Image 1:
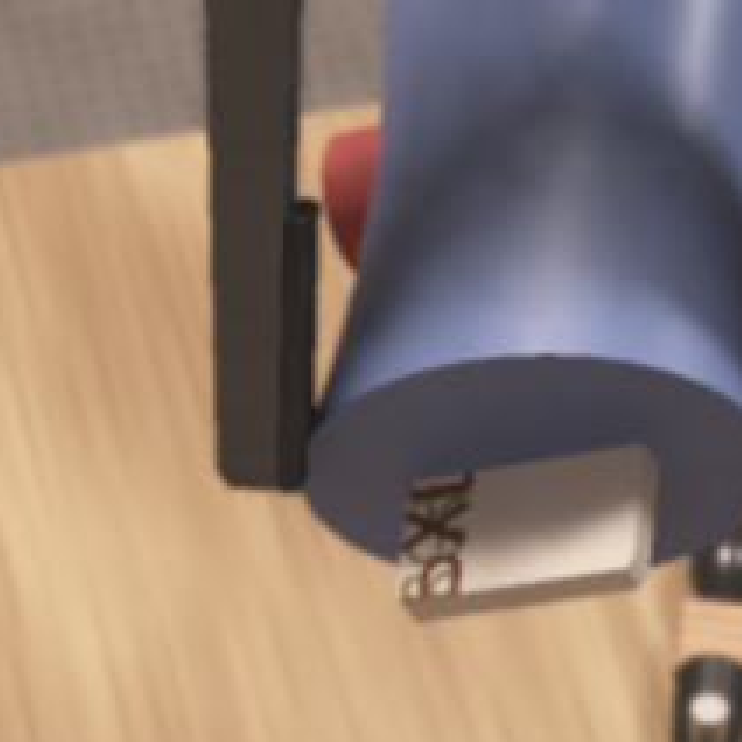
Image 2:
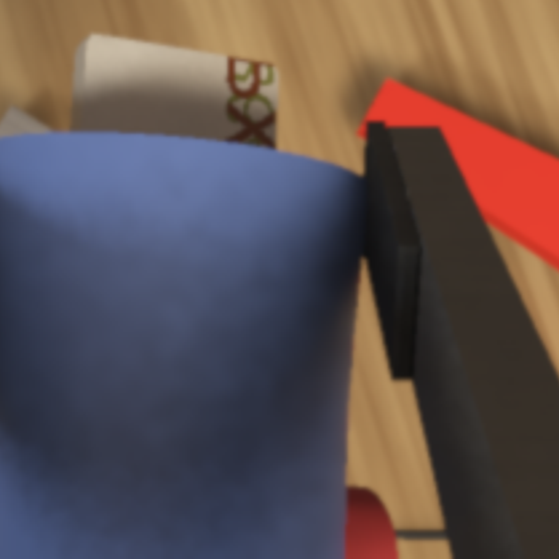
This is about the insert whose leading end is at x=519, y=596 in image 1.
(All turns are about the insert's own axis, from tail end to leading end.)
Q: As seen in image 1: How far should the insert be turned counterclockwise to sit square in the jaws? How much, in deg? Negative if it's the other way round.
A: -23
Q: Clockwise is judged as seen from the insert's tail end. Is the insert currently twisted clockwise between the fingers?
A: Yes
